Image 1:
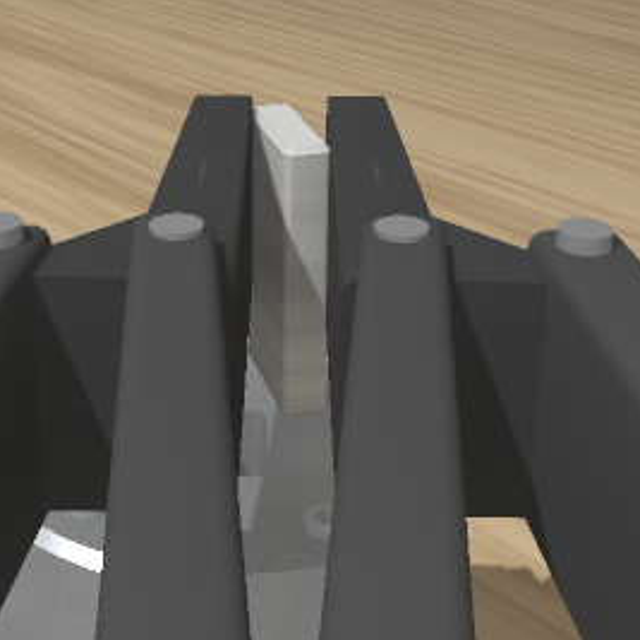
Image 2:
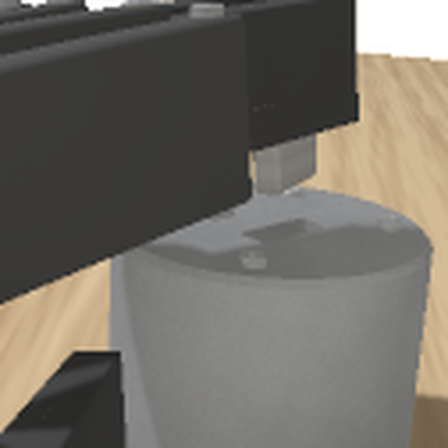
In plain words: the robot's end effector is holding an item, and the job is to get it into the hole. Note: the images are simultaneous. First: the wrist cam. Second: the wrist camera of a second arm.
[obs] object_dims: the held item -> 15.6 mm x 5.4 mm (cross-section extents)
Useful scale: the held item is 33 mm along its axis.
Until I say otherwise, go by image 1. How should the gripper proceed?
Swing the item's back end 5° right and 4° farther from the camera, pivoting on its tip. Roll it 17° clockwise, as seen from its back end. Shift the item 5.1 mm left and 5.4 mm farther from the camera. Then slide it straight in.

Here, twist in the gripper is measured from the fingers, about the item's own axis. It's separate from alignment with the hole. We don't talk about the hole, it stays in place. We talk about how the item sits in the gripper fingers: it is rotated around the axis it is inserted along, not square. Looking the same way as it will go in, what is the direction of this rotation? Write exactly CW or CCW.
CCW

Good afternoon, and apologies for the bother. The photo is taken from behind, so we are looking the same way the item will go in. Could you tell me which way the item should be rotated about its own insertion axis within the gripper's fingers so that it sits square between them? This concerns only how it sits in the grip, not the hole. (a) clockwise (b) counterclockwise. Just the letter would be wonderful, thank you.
a
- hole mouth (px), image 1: (239, 440)
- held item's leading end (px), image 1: (286, 385)
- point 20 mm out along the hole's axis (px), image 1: (252, 292)
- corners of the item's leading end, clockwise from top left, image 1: (256, 359), (285, 356), (319, 413), (288, 417)
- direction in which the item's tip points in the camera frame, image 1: [0.00, 0.94, 0.35]
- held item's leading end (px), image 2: (286, 184)
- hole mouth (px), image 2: (283, 229)
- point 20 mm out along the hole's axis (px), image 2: (291, 125)
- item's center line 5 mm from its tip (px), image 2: (285, 157)
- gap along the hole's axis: 10.8 mm
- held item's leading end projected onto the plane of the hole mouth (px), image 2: (282, 242)
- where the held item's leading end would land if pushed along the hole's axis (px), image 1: (278, 466)

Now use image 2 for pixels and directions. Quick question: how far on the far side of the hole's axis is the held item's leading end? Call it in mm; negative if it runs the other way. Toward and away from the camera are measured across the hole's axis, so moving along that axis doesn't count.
-7.4

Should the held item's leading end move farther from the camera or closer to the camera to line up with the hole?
farther
